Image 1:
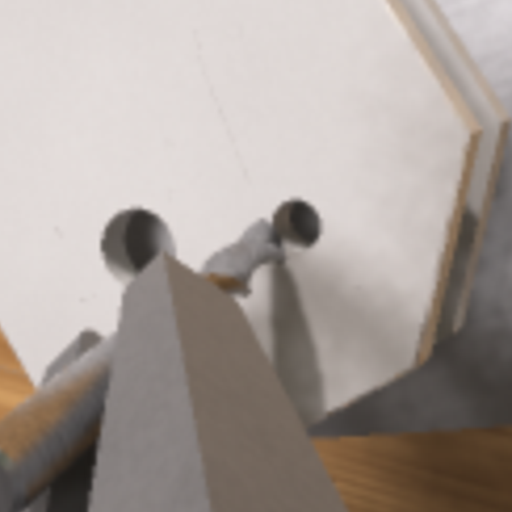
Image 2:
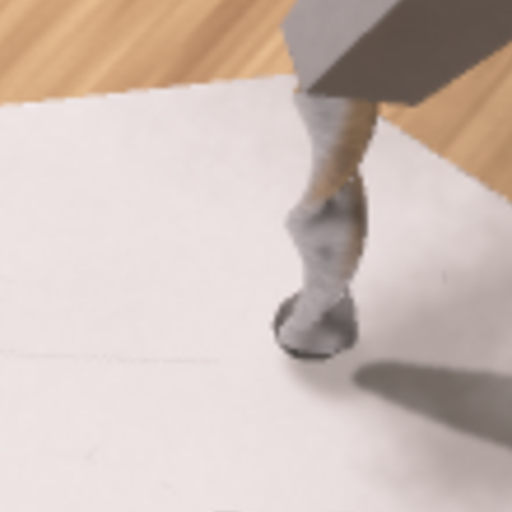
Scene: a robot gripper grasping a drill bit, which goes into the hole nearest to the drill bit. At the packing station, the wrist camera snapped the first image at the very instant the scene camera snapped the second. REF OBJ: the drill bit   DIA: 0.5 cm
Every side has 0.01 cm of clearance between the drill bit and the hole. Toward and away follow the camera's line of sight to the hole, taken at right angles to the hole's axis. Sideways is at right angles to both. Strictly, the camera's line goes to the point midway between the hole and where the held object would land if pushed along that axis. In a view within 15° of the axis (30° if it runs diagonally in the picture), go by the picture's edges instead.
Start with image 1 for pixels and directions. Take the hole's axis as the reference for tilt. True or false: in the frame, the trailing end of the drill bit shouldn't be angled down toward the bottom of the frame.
True

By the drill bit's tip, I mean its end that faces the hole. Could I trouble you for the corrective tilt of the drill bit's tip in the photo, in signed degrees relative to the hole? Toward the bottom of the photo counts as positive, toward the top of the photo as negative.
+5.9°

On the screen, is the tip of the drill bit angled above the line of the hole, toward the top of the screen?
Yes

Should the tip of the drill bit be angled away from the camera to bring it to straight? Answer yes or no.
no

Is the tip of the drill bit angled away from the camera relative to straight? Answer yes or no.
yes

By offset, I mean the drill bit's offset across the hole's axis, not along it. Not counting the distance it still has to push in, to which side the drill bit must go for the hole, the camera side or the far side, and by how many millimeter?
To the camera side, 2.2 mm.

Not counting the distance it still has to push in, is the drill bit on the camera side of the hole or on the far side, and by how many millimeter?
On the far side, 2.2 mm.

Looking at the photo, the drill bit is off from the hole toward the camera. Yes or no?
No
